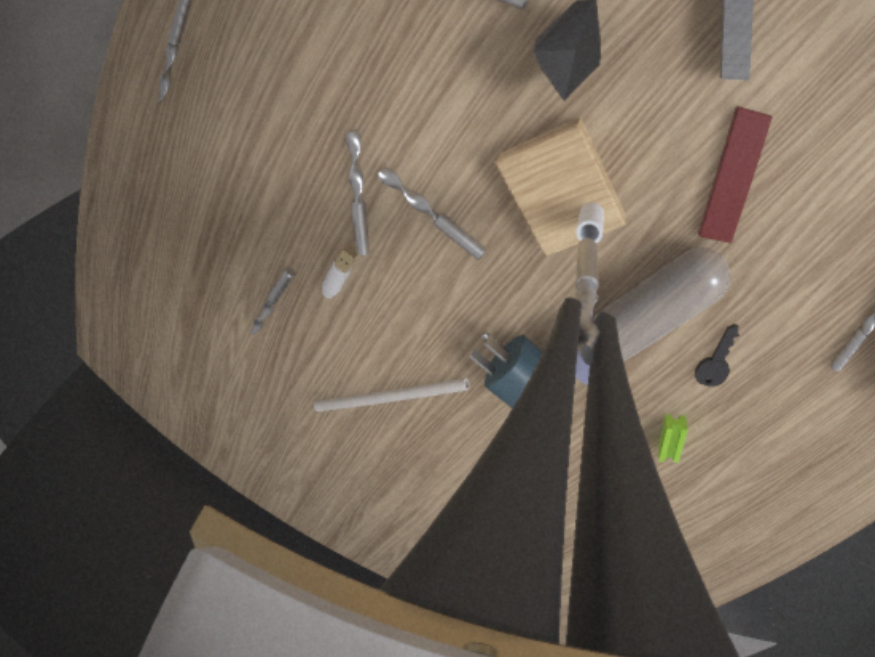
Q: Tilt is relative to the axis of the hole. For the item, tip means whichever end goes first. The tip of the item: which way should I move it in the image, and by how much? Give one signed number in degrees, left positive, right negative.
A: -3°
